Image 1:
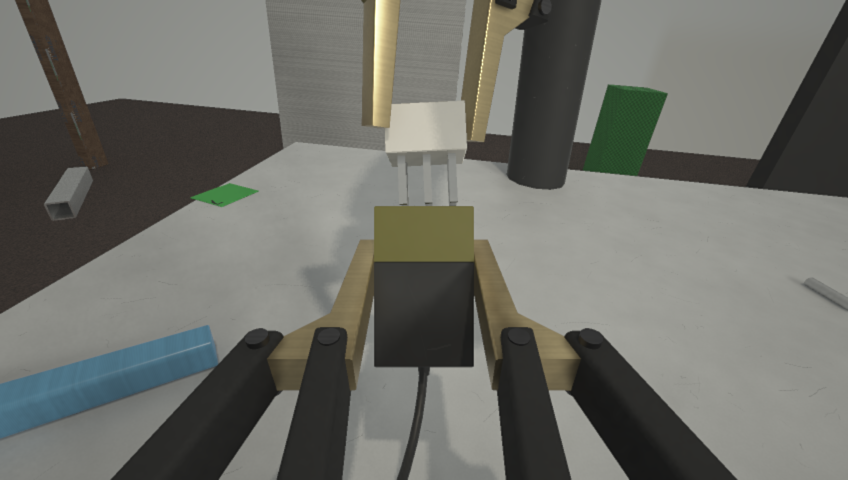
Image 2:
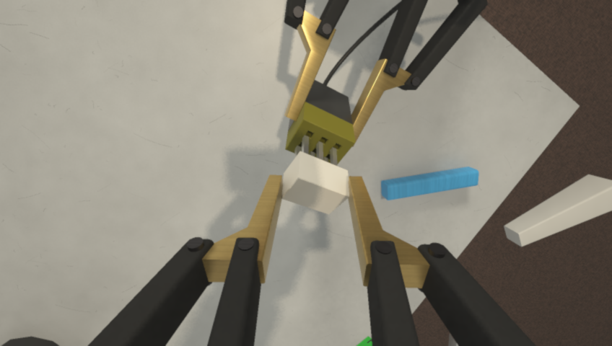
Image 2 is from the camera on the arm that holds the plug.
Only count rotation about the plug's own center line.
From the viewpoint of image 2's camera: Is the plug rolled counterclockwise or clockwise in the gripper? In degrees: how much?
29° clockwise
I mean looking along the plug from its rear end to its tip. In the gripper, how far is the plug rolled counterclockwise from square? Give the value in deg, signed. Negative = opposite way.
-29
